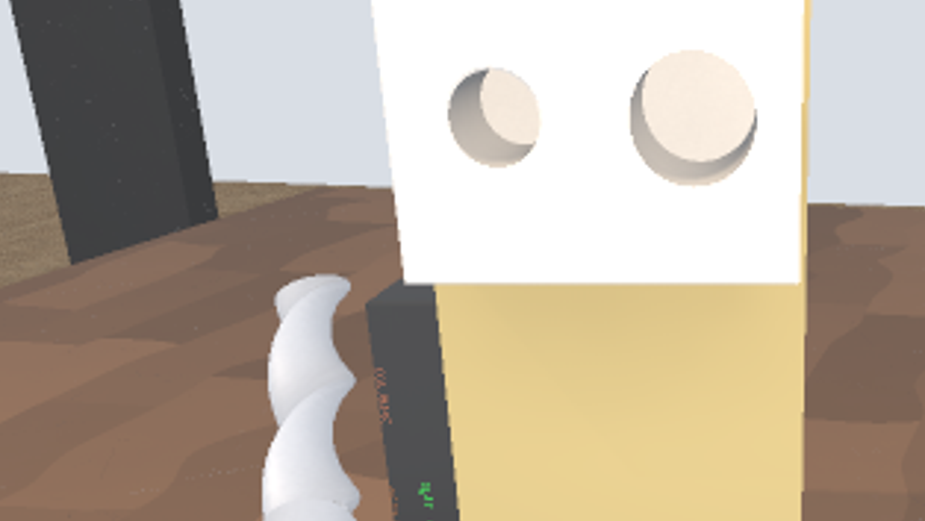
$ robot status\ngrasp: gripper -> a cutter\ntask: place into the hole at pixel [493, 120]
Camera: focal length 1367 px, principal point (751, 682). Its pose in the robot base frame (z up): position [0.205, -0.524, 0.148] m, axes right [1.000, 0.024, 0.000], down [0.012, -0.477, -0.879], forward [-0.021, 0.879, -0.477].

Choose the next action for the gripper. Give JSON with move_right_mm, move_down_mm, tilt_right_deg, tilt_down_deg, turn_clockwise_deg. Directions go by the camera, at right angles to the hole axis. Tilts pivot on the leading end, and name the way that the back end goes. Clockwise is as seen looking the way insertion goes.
{"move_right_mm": 27.3, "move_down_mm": -23.0, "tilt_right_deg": -13, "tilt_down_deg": -14, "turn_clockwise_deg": 0}
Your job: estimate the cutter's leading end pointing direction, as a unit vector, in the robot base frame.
[-0.25, 0.94, 0.24]
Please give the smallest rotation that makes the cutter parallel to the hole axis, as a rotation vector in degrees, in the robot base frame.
[-14, 0, -13]
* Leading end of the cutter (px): (312, 293)
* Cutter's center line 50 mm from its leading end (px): (311, 474)
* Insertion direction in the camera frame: [0.00, -0.48, 0.88]
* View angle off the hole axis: 12°
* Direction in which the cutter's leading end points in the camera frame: [-0.23, -0.66, 0.72]
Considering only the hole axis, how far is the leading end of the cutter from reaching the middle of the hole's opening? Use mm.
Hard to tell from nearly end-on: probably 0 to 24 mm. A side view would settle it.
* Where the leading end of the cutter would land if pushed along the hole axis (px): (334, 275)
